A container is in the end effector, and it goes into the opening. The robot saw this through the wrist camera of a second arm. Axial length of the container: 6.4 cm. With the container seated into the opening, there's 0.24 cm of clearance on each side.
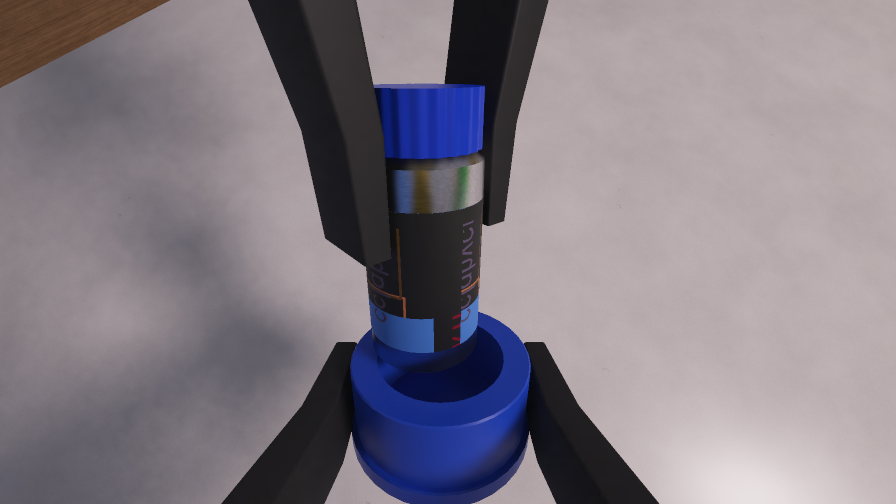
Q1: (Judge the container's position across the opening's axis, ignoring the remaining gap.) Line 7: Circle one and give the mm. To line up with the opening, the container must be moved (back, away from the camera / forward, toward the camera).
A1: Forward, toward the camera, 4.7 mm
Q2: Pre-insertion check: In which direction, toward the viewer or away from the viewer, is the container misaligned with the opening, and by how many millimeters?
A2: Away from the viewer, 4.7 mm
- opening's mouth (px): [440, 353]
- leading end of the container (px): [425, 342]
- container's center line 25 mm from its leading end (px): [423, 258]
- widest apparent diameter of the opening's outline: 127 px
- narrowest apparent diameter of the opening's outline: 85 px
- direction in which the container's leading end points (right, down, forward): [0.00, 0.91, 0.41]
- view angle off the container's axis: 52°
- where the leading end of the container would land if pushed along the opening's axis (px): [425, 342]
